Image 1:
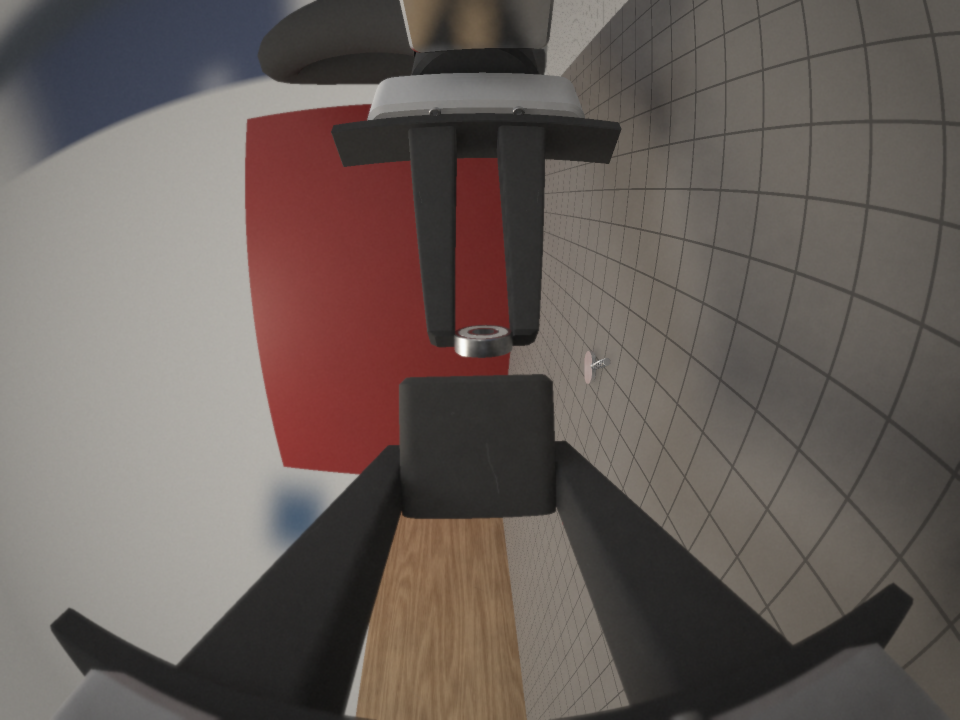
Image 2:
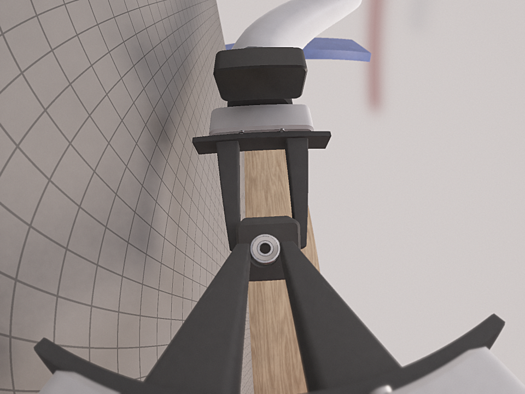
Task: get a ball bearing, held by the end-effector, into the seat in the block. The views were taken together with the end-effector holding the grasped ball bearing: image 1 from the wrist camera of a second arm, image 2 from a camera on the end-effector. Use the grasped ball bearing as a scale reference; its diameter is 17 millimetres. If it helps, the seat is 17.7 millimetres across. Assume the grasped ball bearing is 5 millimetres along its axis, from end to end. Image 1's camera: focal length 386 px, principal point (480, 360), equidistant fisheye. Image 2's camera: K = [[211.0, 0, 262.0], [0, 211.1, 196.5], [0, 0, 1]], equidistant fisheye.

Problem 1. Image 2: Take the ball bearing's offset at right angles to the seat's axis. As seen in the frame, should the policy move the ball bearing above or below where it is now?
Below

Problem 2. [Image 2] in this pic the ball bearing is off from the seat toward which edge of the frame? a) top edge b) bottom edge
a

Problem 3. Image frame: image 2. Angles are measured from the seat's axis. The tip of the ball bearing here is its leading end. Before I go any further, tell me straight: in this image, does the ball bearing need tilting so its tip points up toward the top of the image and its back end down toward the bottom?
Yes

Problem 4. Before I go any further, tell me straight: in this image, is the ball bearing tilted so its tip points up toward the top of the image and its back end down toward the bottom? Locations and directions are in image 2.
No

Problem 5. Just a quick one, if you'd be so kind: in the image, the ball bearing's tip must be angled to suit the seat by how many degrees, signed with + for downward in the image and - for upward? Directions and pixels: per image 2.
-27.9°

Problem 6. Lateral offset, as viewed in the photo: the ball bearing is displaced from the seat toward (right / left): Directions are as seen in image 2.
Right

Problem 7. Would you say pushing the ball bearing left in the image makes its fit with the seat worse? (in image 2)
No

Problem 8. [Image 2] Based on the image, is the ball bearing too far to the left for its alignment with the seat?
No
